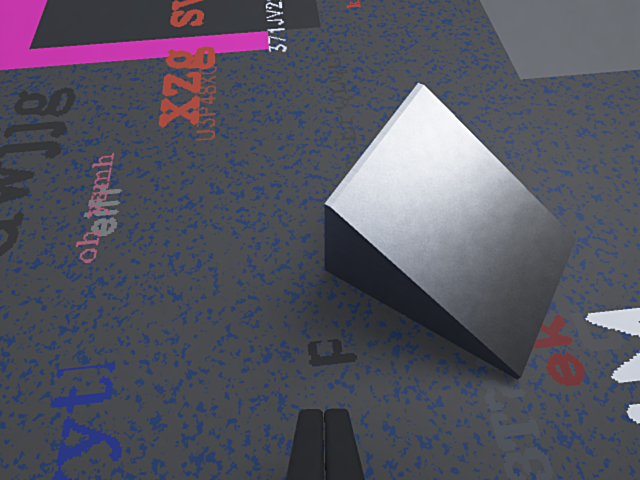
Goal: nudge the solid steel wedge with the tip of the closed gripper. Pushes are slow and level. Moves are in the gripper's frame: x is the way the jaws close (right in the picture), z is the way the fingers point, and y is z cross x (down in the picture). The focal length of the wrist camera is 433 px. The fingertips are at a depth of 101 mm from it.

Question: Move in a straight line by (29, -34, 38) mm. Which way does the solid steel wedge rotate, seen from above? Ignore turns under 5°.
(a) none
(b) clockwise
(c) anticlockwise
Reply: a
